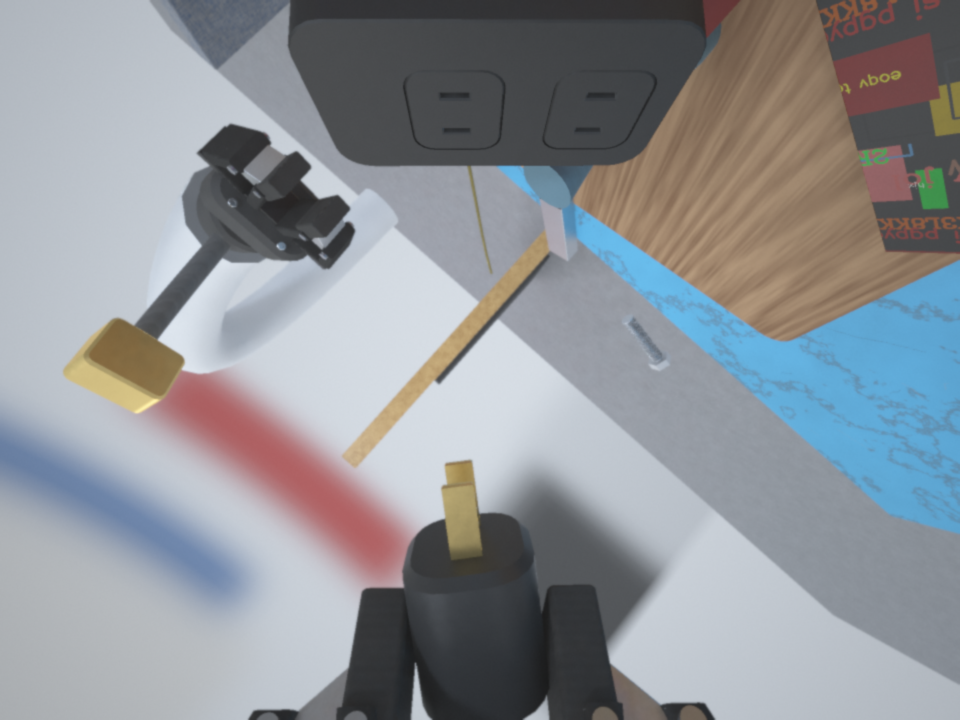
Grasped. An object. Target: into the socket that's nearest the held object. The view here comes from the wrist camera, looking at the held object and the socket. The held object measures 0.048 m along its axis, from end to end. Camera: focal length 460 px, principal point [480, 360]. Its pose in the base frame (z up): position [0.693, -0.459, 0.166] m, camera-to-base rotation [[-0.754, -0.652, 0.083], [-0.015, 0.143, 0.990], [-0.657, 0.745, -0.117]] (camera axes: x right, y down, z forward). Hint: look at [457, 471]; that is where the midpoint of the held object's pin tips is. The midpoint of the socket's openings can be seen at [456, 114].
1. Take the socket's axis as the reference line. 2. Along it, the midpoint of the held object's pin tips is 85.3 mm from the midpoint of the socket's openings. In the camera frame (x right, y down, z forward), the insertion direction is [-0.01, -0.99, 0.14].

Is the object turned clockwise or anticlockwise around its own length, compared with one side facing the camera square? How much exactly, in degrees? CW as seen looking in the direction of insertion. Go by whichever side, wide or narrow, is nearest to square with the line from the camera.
4 degrees anticlockwise
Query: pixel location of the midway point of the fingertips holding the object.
[478, 606]
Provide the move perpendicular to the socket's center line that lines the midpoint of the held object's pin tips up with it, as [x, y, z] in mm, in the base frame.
[0.1, 4.1, 0.1]
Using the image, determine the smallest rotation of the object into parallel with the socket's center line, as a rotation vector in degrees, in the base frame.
[11, 7, 10]
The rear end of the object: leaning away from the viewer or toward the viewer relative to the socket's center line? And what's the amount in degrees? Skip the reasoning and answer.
15 degrees away
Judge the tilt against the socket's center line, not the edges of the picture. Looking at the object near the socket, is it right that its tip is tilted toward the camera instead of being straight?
Yes
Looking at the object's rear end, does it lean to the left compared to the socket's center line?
No
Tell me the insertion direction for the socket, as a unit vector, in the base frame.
[0.67, 0.00, -0.75]
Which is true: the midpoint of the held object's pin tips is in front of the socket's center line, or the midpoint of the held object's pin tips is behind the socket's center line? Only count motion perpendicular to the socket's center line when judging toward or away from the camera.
In front
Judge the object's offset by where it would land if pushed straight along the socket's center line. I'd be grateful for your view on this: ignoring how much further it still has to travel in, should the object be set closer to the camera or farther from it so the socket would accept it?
farther
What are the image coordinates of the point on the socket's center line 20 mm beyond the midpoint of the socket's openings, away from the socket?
[456, 191]
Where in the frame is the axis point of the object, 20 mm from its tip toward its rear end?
[469, 560]
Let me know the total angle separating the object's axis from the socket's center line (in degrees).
17
